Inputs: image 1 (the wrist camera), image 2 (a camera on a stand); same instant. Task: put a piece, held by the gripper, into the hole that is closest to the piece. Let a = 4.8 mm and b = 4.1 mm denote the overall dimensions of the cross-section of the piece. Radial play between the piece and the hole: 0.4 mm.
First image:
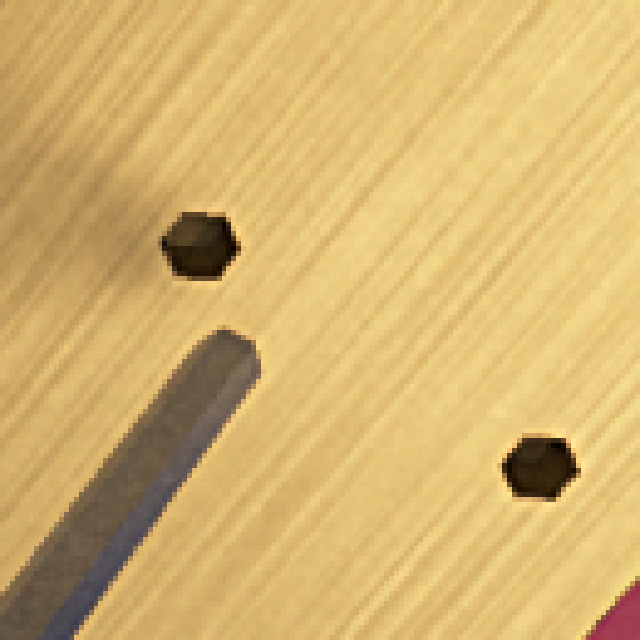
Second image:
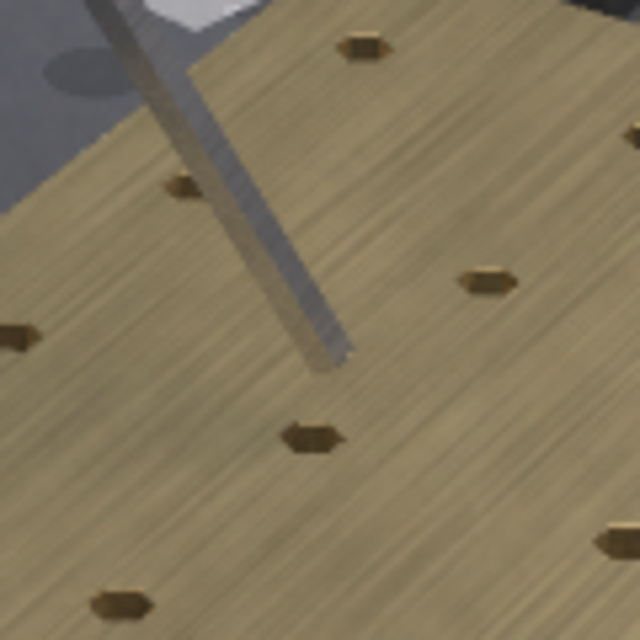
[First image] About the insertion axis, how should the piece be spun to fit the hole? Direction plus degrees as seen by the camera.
CCW 12.2°

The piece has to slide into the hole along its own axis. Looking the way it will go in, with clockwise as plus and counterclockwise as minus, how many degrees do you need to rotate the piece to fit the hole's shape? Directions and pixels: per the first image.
-12.2°

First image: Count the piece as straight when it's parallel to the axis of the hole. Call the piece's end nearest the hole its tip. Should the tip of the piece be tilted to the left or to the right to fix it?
The tip should be tilted to the left.

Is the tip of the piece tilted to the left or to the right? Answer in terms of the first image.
The tip is tilted to the right.

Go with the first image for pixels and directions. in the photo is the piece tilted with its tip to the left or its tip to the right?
right

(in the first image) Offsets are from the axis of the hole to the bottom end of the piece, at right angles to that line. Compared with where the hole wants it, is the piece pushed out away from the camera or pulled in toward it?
Pushed out

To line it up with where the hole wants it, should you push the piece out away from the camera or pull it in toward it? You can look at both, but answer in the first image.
Pull in
